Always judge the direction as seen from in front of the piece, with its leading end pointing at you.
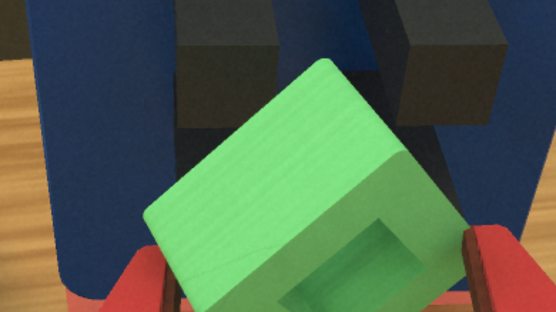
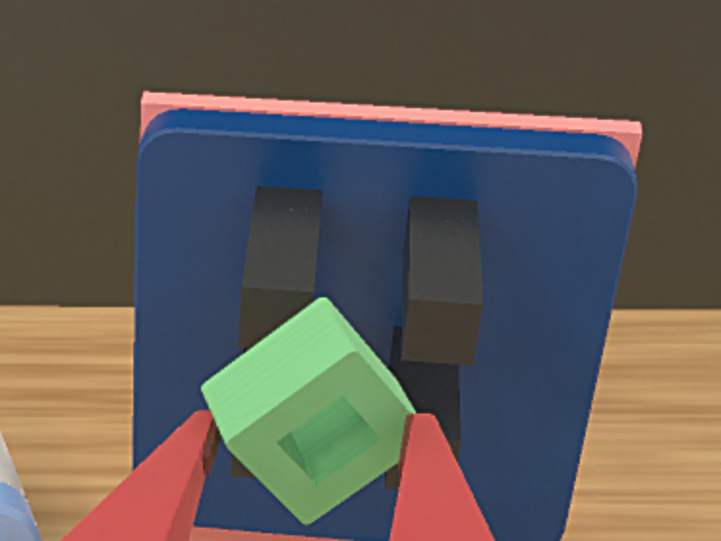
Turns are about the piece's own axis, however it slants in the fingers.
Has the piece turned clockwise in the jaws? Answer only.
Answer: yes
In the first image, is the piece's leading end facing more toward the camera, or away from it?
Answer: away
